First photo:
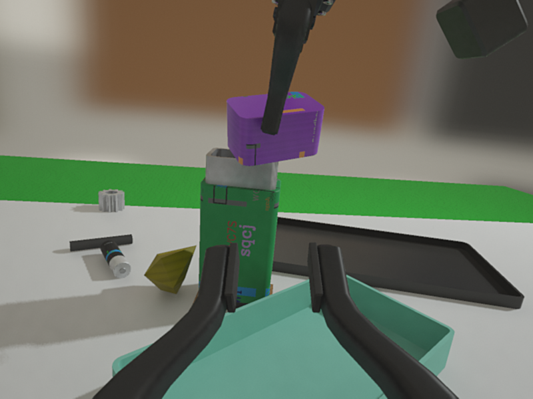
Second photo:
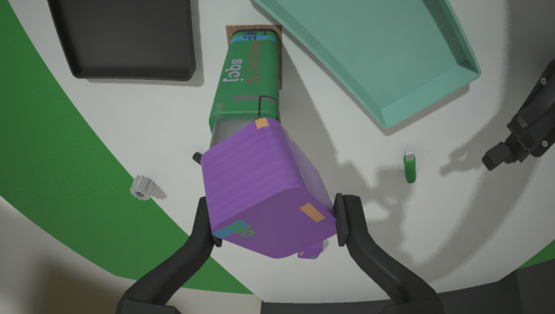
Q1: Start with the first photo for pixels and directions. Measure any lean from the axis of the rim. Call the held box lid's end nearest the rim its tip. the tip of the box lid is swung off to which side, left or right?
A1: right

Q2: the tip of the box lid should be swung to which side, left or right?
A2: left

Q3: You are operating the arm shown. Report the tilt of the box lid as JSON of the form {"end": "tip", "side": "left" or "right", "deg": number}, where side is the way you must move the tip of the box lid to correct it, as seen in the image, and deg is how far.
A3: {"end": "tip", "side": "left", "deg": 2}

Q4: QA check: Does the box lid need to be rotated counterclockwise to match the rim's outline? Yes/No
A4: No

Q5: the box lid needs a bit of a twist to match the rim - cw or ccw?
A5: cw

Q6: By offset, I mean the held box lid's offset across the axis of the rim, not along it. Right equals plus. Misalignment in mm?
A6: 18.3 mm

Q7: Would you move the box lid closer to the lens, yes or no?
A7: No

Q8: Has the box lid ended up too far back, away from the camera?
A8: No

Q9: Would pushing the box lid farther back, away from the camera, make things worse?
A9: No

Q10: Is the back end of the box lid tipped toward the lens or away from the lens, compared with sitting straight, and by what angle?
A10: Toward the lens, 16°

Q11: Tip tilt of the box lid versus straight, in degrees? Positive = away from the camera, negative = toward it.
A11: +16°

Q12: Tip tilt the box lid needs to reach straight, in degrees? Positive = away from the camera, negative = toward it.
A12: -16°

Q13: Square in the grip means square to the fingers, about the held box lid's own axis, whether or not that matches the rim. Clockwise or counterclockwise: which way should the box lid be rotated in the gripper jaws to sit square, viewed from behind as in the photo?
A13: Clockwise

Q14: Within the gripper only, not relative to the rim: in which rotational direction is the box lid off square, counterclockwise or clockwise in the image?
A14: Counterclockwise
